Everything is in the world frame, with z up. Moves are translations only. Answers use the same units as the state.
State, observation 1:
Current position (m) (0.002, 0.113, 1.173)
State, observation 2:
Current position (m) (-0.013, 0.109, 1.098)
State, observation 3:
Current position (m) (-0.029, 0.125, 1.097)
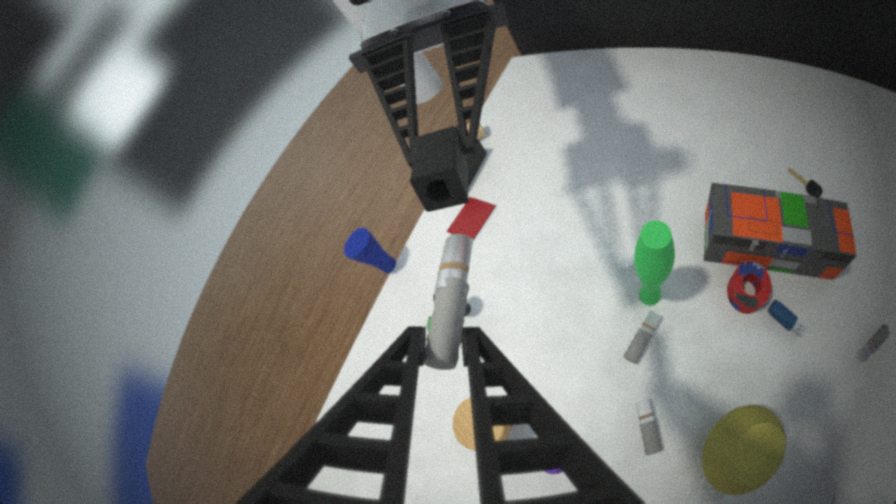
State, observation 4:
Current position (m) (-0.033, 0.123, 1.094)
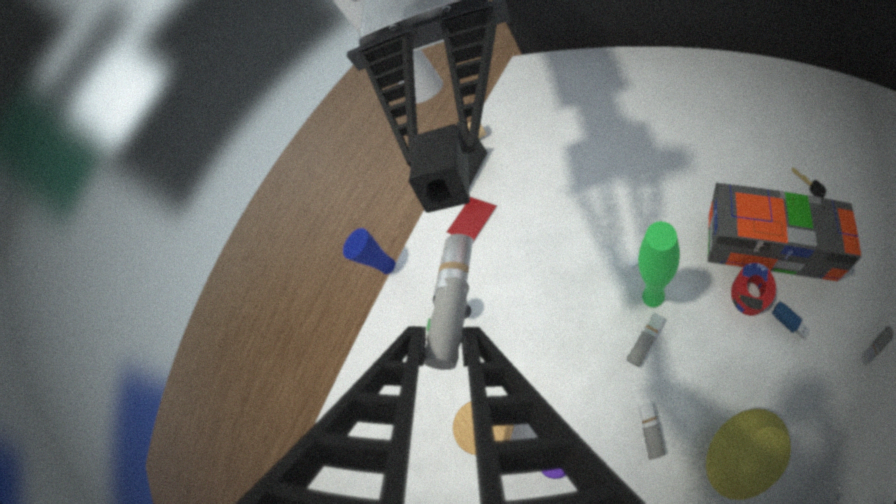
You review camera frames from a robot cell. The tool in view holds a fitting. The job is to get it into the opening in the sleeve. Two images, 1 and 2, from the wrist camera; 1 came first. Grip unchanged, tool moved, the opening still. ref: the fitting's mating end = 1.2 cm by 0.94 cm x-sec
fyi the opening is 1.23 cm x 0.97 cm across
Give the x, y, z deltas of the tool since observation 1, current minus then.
(-0.035, 0.010, -0.079)
